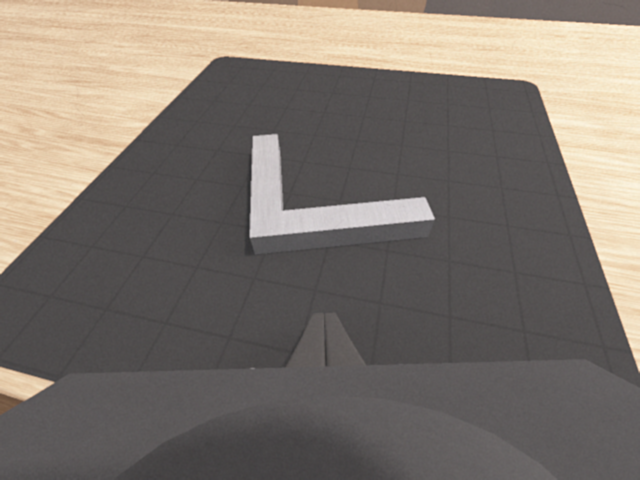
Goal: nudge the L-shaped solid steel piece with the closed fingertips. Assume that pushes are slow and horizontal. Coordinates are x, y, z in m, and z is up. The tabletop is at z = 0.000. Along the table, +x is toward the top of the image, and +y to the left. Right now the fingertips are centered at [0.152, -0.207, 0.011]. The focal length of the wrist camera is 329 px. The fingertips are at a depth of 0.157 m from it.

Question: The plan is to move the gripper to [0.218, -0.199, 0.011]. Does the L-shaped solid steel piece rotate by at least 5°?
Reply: No
